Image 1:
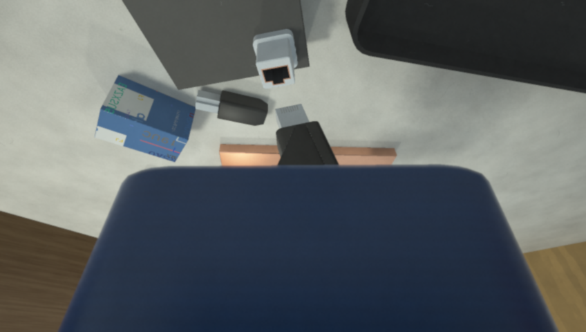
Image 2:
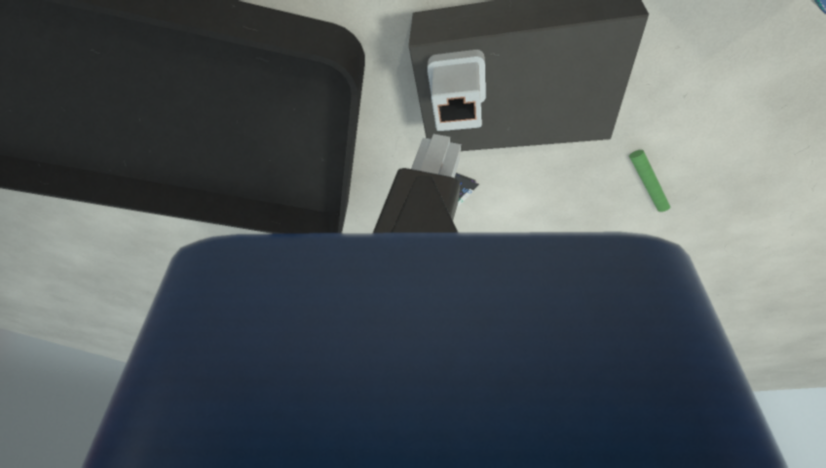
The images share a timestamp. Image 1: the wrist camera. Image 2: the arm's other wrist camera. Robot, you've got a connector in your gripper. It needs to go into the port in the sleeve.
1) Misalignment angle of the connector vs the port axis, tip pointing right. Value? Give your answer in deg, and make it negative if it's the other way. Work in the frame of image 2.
13
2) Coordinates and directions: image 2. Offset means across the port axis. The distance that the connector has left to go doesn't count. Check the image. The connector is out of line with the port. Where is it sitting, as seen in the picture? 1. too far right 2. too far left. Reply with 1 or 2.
2
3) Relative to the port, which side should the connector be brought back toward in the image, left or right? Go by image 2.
Right
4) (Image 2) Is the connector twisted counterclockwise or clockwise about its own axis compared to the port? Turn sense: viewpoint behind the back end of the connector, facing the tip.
Clockwise
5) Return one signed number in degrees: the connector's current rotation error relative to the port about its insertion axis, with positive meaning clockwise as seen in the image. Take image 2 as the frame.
8
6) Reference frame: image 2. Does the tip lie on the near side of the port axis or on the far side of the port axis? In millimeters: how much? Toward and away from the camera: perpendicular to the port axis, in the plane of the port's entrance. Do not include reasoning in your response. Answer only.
Near side, 4.1 mm
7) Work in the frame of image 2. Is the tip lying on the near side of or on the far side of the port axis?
Near side
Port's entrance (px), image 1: (276, 74)
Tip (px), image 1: (288, 111)
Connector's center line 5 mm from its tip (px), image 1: (291, 119)
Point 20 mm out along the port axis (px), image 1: (276, 102)
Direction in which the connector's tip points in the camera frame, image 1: [-0.25, -0.75, 0.62]
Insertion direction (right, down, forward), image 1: [-0.04, -0.80, 0.59]
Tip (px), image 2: (441, 148)
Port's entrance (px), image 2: (457, 112)
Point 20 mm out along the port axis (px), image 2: (457, 154)
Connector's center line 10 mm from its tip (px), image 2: (433, 173)
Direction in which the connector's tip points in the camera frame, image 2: [0.28, -0.82, 0.50]
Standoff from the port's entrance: 21.8 mm
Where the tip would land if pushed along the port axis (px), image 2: (443, 102)
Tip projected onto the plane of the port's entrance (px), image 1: (287, 80)
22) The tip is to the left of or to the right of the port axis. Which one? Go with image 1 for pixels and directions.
Right
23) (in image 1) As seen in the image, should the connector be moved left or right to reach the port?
Left
